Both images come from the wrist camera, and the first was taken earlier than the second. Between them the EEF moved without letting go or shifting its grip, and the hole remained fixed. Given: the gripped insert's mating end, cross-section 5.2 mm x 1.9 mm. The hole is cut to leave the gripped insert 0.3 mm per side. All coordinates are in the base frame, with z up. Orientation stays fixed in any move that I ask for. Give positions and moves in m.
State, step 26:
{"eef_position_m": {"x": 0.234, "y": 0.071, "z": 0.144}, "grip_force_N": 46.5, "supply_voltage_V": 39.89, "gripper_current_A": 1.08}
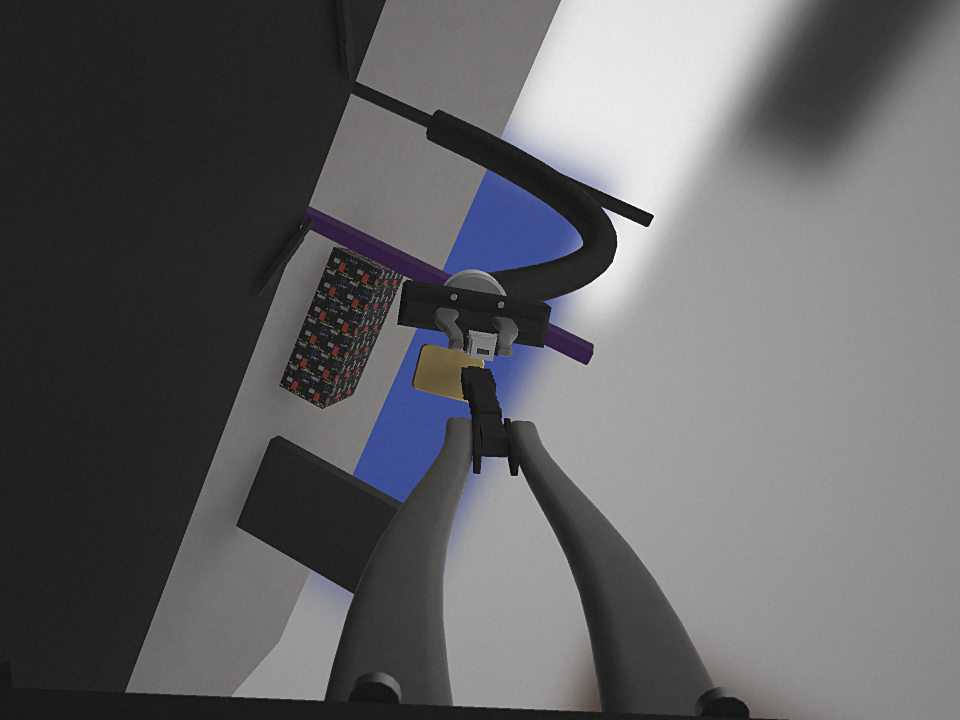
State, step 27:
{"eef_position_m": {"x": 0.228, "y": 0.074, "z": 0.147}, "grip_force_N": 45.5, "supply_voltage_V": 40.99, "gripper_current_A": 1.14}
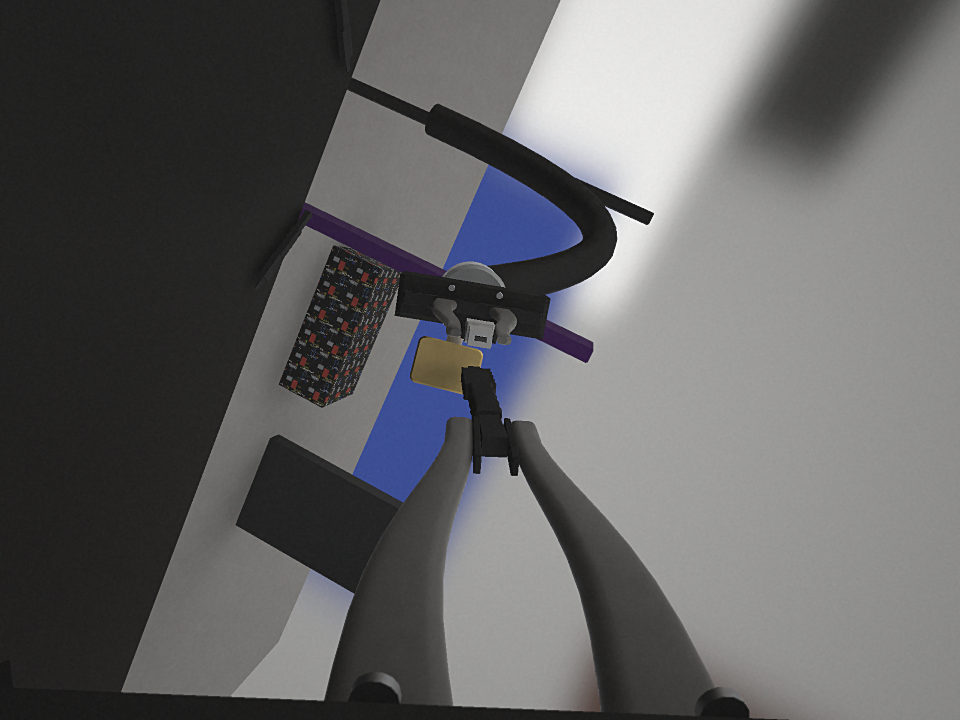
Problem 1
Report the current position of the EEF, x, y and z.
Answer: {"x": 0.228, "y": 0.074, "z": 0.147}
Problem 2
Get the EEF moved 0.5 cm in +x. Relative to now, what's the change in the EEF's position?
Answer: {"x": 0.005, "y": 0.000, "z": 0.000}
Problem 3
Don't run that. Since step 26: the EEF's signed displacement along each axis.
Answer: {"x": -0.006, "y": 0.003, "z": 0.003}
